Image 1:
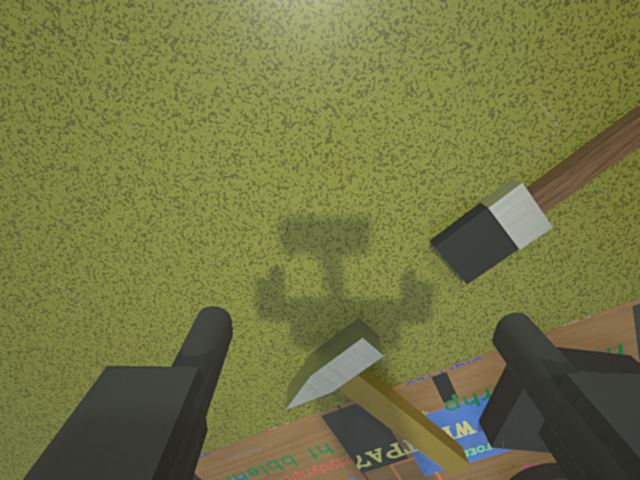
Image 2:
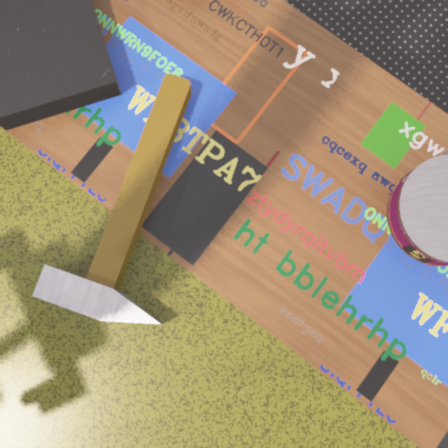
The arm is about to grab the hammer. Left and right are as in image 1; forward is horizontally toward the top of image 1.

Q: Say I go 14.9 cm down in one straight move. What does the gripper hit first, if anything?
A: The table
